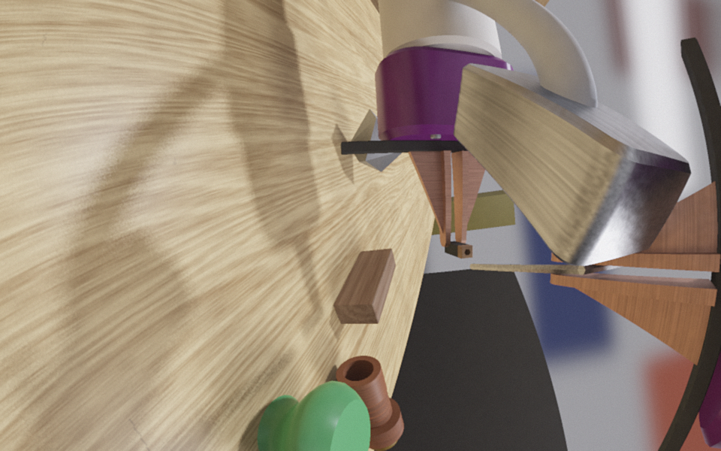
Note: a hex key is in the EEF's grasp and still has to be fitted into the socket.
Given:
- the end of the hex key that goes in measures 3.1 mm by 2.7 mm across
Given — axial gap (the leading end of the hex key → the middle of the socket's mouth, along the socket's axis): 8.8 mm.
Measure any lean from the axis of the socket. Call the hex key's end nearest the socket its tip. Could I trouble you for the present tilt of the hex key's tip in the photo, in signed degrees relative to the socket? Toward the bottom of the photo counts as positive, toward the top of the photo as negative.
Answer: +8.9°
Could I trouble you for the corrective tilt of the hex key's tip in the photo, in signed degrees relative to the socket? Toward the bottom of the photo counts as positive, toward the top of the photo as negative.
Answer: -8.9°
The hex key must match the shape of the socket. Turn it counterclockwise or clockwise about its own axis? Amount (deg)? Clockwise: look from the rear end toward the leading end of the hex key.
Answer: Can't tell exactly from this view: somewhere between 17.0 degrees clockwise and 29.0 degrees counterclockwise. I'd look again from closer, or from another side.
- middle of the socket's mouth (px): (467, 252)
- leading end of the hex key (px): (471, 266)
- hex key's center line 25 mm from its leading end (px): (499, 267)
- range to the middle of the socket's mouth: 15.2 cm
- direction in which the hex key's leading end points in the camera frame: [-0.11, 0.10, 0.99]
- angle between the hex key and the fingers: 24.9 degrees
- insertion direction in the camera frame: [-0.10, -0.06, 0.99]
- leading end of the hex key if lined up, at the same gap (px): (475, 254)
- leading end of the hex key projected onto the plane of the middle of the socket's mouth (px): (464, 263)
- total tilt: 9.2 degrees
